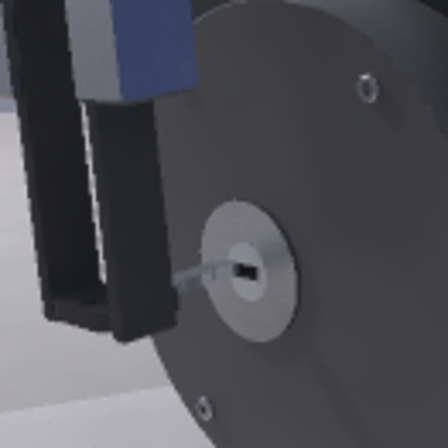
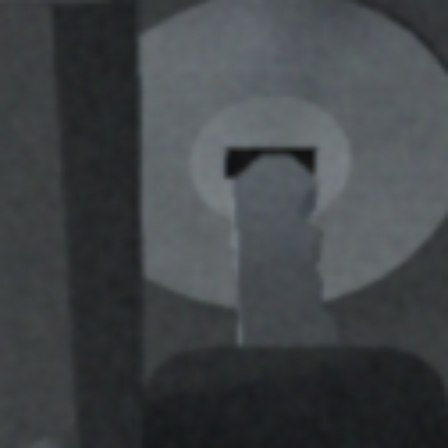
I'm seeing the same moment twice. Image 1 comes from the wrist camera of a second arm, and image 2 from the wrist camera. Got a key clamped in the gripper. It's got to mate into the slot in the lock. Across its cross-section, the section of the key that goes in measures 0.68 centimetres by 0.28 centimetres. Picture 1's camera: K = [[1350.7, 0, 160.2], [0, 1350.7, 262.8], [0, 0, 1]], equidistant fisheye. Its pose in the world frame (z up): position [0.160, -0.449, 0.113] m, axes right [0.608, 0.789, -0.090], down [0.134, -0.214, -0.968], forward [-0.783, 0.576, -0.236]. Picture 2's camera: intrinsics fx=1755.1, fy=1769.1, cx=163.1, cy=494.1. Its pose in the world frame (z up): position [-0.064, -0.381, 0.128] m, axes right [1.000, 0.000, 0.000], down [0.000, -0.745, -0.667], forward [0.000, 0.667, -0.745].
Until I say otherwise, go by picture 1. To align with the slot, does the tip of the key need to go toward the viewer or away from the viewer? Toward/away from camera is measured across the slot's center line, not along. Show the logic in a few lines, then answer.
Picture 1: tip at (234, 266), slot at (246, 271)
Picture 2: tip at (274, 170), slot at (270, 163)
Let g be the gap along the axis, d the offset away from picture 1's camera, and s the offset downward in picture 1
s ≈ -1.8 mm
In picture 1 it looks 2.2 mm out along the axis: 0.78 g + 0.62 d = 2.2
In picture 2 it looks 0.3 mm across the axis (right is positive): -0.98 d + 0.22 s = 0.3
Solving: g = 3.4 mm, d = -0.7 mm
Final answer: Away
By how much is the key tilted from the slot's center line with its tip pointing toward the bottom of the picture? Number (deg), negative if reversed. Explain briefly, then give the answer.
Tip at (234, 266)
30 mm back along its center line: (121, 302)
If it were straight, that would be at (120, 298)
The difference has a component of 4.0 px toward the bottom of the picture
At about 5.01 px/mm, that's 4.0 / 5.01 = 0.8 mm
Its rear end leans asin(0.8 / 30) = 2° that way, so its tip points toward the top of the picture
Final answer: -2
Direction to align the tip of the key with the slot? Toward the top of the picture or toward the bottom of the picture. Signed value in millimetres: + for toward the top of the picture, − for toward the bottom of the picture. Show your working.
Tip at (234, 266), slot at (246, 271)
Gap along the axis ≈ 3.4 mm
Pushed straight in, it lands at (246, 263)
Its miss has a component of 8.6 px toward the top of the picture
Scale that way ≈ 4.67 px/mm
Offset = 8.6 / 4.67 = 1.8 mm
Final answer: -1.8
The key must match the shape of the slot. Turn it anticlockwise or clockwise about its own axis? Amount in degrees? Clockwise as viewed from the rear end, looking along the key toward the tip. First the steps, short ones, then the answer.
Across its tip, its midline runs from (233, 260) to (234, 272)
Matched to the slot, that would run from (233, 260) to (234, 272)
So it's rolled about 0°
Final answer: 0 degrees
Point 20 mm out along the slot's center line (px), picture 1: (173, 293)
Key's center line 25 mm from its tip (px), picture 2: (293, 406)
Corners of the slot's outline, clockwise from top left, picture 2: (225, 146), (317, 146), (315, 179), (224, 179)
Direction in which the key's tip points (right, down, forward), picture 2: [-0.01, -0.76, 0.65]
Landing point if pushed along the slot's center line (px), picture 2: (273, 142)
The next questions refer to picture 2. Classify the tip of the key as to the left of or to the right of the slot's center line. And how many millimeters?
Right, 0.3 mm
